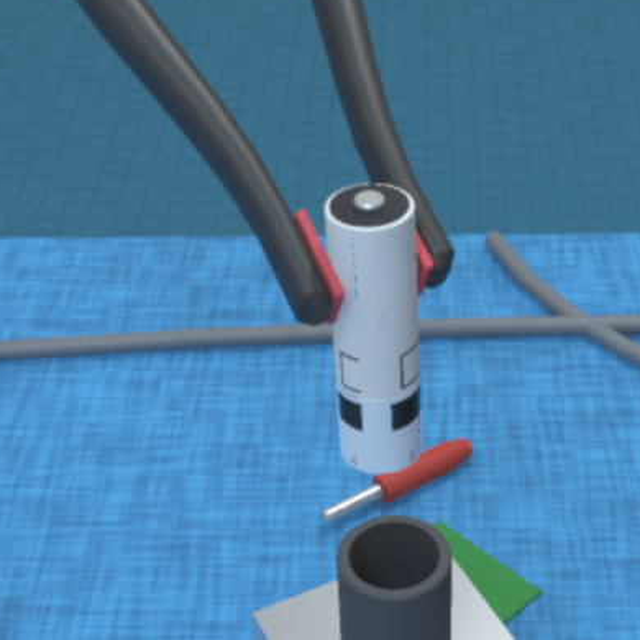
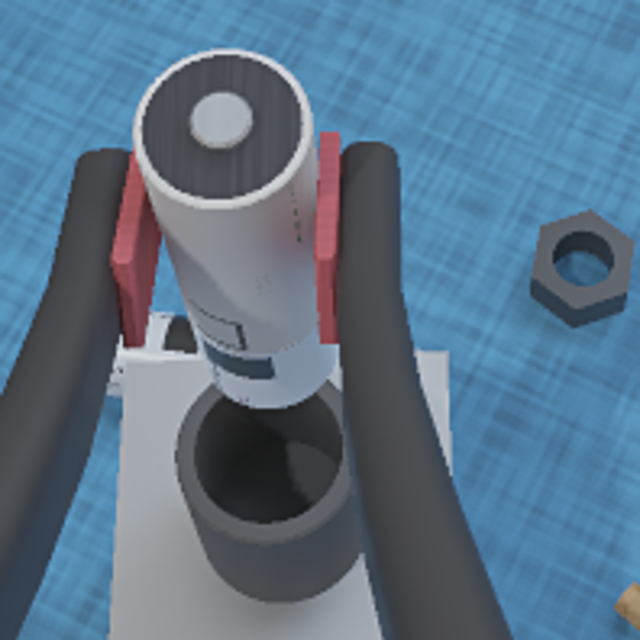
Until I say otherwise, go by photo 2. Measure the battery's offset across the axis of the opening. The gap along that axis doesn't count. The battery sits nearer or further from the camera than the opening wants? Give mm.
Further, 0.7 mm.

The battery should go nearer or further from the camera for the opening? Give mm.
Nearer, 0.7 mm.

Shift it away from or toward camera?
Toward

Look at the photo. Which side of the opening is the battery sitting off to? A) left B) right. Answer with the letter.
B

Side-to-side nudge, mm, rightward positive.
-2.9 mm

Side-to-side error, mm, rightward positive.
2.9 mm

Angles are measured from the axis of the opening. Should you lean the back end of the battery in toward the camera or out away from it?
away

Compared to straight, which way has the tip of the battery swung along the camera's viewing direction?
Away from the camera
